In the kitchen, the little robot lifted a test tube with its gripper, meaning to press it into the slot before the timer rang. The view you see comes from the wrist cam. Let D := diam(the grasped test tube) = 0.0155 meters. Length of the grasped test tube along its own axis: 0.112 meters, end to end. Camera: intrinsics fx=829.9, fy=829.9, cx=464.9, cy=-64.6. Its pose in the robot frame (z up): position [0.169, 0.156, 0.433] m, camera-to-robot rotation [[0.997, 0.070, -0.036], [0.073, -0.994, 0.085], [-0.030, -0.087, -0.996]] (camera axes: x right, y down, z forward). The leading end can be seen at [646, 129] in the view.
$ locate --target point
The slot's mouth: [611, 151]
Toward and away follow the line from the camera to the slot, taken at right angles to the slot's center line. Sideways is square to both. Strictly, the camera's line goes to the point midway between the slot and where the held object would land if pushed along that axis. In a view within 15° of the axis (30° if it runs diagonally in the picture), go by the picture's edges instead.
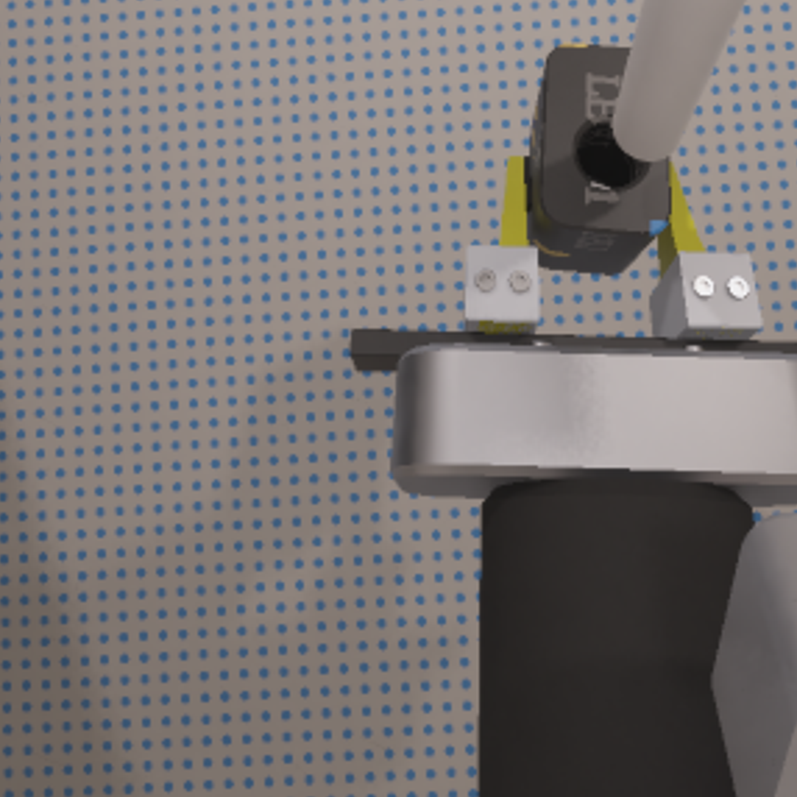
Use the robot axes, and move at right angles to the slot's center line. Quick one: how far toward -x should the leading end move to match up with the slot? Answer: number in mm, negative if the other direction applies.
+4
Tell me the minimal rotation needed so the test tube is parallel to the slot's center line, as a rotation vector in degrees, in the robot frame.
[2, 3, -2]
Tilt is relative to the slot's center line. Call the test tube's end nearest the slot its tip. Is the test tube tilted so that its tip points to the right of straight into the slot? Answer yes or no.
yes
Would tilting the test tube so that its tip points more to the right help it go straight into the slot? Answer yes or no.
no
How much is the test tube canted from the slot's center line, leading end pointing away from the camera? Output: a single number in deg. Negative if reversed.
0
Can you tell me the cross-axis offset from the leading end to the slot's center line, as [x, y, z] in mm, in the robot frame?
[-4.4, 1.0, -0.5]
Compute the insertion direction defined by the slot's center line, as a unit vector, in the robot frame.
[0.00, -0.45, -0.89]
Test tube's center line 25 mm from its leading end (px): [662, 83]
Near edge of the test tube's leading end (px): [632, 154]
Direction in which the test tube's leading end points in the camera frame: [0.05, 0.56, 0.83]
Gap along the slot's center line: 21 mm
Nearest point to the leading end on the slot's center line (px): [626, 122]
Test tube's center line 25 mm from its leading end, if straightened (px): [670, 87]
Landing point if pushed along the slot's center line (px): [629, 157]
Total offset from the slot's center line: 5 mm
